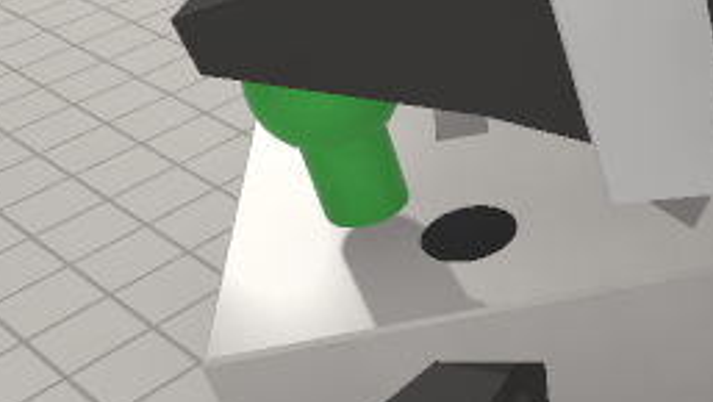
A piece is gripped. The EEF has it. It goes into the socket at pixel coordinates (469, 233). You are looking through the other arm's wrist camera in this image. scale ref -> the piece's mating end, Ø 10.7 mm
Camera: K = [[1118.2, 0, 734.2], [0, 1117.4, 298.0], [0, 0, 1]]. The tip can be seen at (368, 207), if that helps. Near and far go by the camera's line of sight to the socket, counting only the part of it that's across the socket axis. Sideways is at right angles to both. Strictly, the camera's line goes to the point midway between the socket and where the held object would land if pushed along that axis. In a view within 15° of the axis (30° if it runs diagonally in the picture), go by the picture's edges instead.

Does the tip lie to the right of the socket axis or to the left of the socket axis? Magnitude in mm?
Left, 10.9 mm

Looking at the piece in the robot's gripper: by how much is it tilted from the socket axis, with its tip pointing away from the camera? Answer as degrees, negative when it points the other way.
-6

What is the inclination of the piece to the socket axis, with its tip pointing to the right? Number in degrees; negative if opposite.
2

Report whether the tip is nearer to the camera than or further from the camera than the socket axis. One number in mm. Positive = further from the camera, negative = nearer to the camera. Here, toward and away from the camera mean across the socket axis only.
7.8

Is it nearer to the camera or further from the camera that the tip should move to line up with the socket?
Nearer

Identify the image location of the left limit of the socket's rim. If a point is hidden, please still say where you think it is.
(420, 245)

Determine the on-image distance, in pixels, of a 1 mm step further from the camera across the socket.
4.5

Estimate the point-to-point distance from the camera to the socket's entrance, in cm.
14.5 cm

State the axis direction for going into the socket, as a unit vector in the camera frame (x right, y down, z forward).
[0.06, 0.77, 0.63]

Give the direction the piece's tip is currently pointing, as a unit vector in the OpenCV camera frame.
[0.13, 0.82, 0.56]

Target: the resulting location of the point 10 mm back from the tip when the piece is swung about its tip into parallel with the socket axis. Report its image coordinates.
(346, 139)

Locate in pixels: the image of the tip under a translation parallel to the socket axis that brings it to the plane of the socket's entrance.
(373, 223)
